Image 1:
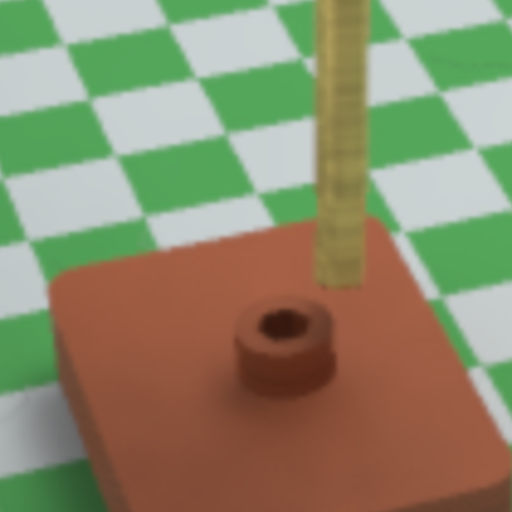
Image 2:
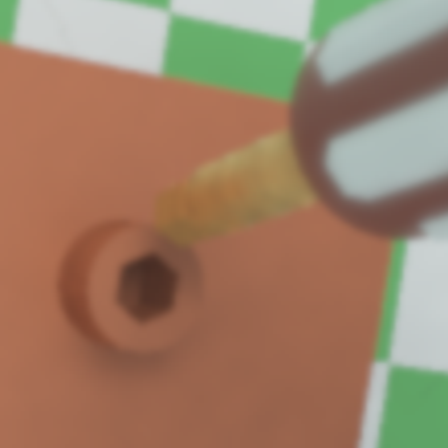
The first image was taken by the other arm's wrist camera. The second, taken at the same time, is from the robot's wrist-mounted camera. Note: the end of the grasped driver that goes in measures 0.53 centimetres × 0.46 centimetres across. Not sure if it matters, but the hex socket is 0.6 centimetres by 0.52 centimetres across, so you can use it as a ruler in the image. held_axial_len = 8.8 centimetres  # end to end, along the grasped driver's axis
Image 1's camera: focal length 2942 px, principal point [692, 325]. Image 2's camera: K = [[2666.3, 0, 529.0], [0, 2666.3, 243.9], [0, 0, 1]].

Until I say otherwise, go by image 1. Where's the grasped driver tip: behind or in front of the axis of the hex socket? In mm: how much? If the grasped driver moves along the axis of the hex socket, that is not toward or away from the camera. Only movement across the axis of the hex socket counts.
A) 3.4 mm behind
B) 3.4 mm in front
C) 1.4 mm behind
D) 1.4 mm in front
C
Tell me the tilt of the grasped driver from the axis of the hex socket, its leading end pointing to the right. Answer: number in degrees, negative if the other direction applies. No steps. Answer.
-4
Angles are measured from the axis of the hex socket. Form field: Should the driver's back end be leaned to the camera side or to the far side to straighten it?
The back end should be leaned 14° to the camera side.
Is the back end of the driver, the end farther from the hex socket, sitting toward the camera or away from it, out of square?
Away from it
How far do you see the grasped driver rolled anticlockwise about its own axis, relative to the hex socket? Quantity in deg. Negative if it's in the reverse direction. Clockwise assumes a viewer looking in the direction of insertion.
4
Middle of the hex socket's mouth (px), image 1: [283, 324]
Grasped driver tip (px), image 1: [339, 282]
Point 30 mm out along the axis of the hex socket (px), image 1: [265, 79]
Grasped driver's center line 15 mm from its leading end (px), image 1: [341, 145]
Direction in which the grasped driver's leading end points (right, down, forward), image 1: [-0.05, 0.92, 0.38]
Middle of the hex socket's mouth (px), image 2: [147, 288]
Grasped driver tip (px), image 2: [183, 214]
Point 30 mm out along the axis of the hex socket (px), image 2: [335, 320]
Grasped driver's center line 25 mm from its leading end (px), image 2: [276, 175]
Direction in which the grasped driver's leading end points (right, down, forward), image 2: [-0.38, 0.10, 0.92]
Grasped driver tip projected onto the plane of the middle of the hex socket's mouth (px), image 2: [160, 211]
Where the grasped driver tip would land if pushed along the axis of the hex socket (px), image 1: [341, 312]
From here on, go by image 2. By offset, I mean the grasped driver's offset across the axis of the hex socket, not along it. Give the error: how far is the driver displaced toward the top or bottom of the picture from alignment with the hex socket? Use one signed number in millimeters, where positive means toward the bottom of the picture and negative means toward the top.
-6.2 mm
